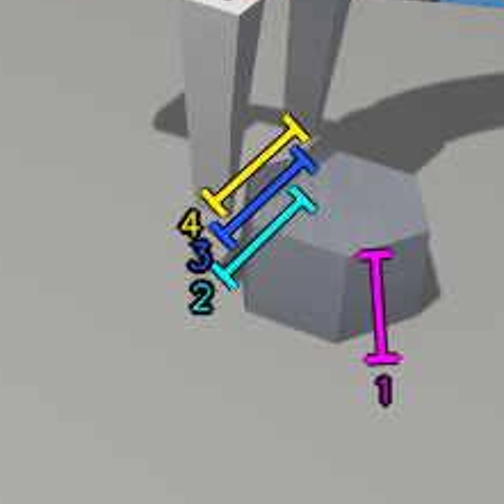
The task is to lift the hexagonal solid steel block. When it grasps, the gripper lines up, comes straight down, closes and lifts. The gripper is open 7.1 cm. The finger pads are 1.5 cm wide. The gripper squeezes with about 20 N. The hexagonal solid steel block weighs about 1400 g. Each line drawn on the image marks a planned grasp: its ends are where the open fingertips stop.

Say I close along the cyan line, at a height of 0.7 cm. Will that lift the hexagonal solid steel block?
No
